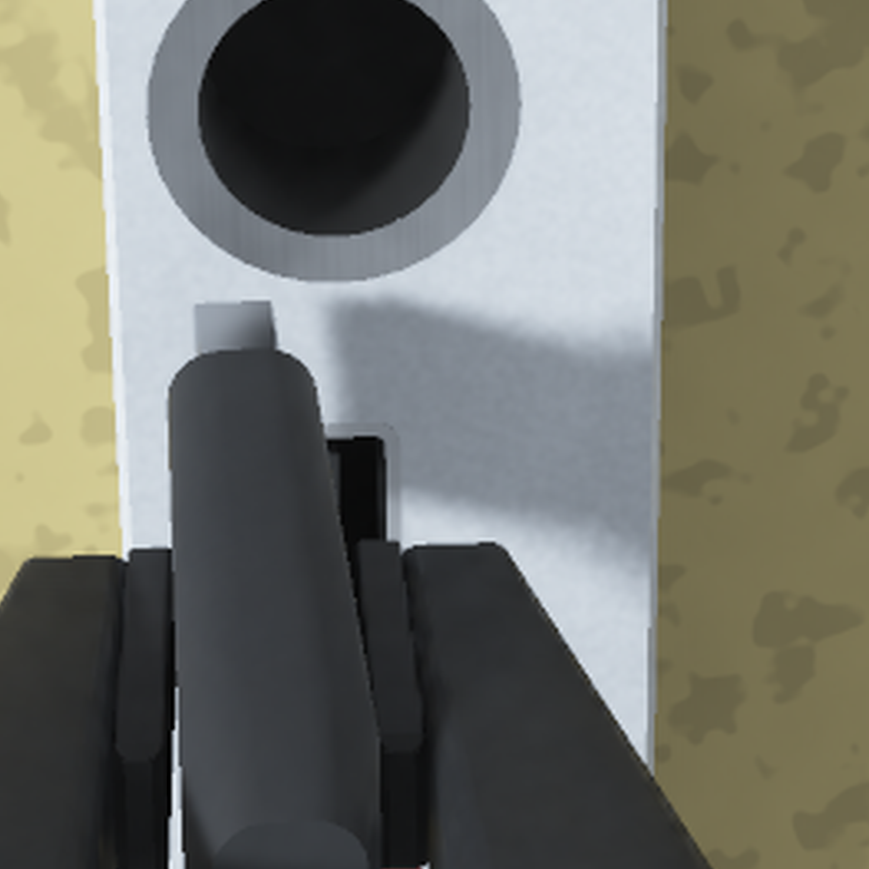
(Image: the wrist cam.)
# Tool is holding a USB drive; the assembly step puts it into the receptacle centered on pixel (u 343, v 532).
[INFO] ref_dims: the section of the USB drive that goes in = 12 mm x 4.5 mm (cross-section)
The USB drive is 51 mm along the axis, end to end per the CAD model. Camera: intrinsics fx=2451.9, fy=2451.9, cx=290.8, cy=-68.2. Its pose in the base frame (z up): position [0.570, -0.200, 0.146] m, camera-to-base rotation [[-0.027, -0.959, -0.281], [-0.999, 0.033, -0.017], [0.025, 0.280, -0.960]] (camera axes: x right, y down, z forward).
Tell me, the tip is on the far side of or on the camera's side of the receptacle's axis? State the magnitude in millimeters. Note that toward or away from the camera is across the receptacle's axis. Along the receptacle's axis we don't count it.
12.0 mm to the camera's side
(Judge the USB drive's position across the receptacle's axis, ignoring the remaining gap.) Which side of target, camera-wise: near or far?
Near.
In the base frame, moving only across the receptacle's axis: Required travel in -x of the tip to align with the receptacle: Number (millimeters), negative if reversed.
11.9
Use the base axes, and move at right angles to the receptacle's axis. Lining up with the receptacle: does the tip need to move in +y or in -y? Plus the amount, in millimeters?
6.1 mm -y
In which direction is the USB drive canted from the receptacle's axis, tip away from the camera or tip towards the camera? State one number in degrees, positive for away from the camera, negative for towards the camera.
3
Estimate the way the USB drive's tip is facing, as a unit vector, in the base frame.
[-0.05, 0.04, -1.00]
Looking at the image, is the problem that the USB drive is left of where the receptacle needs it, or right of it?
It's left of it.
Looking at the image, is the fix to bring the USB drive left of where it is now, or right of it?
The fix is to bring it right.
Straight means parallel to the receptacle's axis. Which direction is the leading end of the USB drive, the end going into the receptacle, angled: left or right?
left
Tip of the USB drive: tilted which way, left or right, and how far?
2° to the left
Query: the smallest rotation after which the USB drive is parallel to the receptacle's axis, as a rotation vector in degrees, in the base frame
[-2, -3, 0]
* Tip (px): [235, 400]
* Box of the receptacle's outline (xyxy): [298, 435, 388, 626]
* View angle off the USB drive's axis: 24 degrees
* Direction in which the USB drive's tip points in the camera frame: [-0.06, -0.23, 0.97]
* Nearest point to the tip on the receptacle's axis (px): [348, 582]
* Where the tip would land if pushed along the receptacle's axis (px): [235, 355]
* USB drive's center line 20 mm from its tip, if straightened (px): [237, 590]
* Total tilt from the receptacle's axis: 4 degrees
